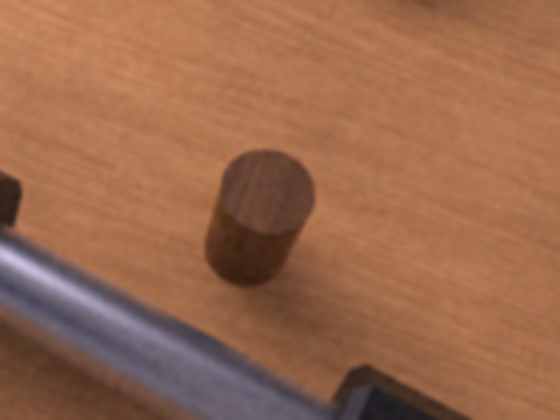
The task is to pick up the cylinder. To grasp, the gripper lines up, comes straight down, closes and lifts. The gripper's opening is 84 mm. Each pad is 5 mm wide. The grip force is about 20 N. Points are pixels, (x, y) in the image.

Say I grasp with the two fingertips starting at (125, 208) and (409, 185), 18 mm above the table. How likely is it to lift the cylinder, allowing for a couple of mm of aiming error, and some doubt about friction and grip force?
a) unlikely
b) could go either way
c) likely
b
